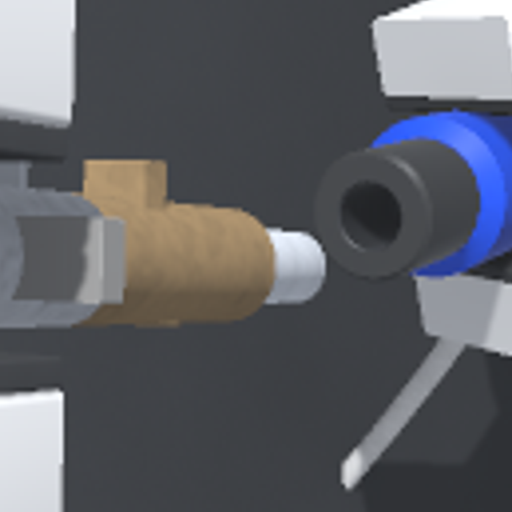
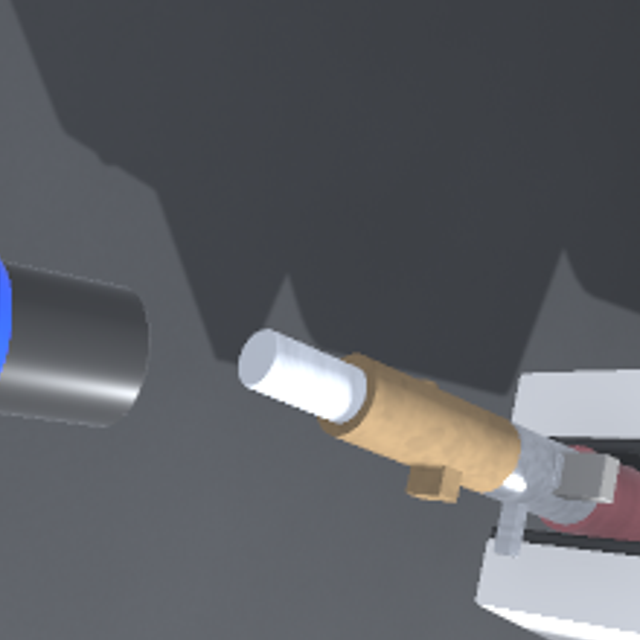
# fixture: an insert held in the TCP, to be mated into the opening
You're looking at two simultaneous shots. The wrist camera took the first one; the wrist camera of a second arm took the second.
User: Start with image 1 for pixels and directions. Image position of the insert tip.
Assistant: (295, 267)
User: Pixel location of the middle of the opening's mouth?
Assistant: (369, 217)
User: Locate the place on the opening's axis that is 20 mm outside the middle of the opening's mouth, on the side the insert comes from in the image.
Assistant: (228, 261)
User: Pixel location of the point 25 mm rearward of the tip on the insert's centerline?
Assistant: (62, 259)
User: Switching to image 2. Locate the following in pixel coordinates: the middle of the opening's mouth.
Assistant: (116, 357)
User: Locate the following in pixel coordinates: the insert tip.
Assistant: (256, 357)
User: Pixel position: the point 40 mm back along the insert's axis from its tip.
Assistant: (596, 499)
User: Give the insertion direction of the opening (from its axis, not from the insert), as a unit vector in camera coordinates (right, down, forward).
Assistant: [-0.82, -0.14, -0.55]
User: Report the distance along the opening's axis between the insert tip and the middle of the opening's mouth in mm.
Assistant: 11.5 mm
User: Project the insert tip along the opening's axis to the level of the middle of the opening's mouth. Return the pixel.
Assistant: (118, 331)
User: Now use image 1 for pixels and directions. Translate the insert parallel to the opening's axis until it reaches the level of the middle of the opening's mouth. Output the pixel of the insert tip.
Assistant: (370, 241)
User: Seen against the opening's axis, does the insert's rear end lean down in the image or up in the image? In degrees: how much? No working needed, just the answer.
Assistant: up, 10°
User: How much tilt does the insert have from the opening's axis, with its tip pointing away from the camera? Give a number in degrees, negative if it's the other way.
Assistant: +3
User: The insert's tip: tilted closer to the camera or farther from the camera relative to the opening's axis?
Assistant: farther
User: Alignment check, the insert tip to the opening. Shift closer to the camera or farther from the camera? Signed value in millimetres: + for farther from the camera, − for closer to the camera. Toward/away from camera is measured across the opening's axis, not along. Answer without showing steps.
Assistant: -0.6
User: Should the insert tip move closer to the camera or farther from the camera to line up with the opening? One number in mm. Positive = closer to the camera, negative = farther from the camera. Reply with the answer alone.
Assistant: +0.6
